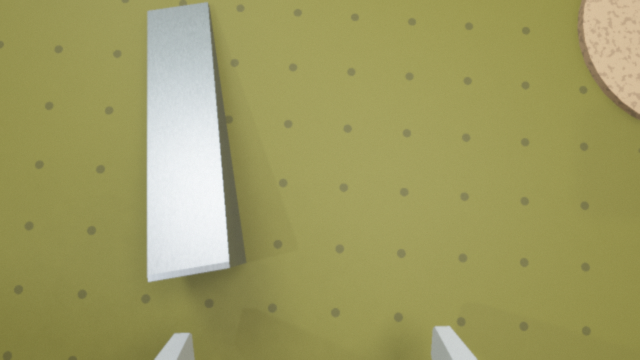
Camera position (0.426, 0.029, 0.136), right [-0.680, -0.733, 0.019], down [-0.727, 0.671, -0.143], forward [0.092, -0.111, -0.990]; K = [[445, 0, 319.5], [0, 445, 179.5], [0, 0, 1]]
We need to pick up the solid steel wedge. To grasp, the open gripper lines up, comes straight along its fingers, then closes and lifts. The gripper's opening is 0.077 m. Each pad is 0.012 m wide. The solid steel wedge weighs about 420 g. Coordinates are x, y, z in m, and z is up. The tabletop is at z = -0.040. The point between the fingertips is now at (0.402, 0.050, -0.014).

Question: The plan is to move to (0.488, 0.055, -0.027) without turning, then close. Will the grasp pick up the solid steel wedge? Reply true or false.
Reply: true

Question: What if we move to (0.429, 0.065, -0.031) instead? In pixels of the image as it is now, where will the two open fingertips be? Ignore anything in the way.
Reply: (123, 310) and (337, 304)

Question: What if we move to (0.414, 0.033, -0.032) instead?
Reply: (219, 276) and (427, 271)

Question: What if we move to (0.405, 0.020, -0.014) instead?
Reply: (256, 274) and (488, 268)

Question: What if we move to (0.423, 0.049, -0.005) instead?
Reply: (141, 299) and (392, 293)

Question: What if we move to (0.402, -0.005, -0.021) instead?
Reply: (317, 231) and (534, 226)
